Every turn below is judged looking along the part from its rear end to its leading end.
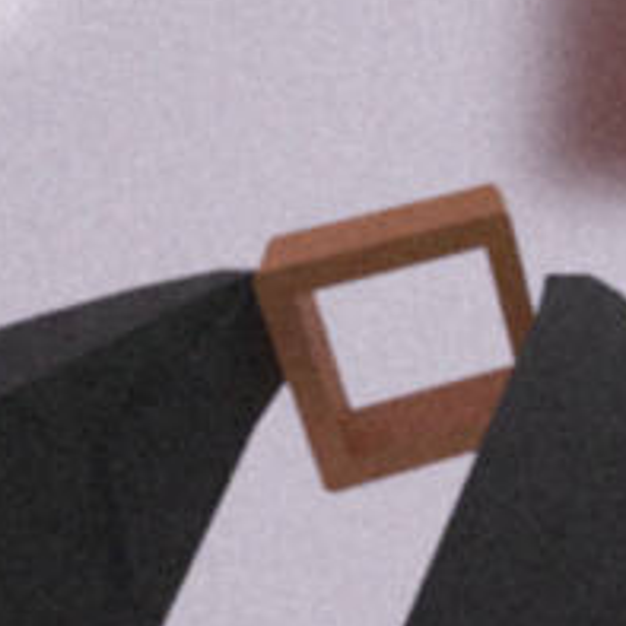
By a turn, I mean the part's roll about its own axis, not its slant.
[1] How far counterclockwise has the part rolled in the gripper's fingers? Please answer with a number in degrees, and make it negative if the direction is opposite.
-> 12
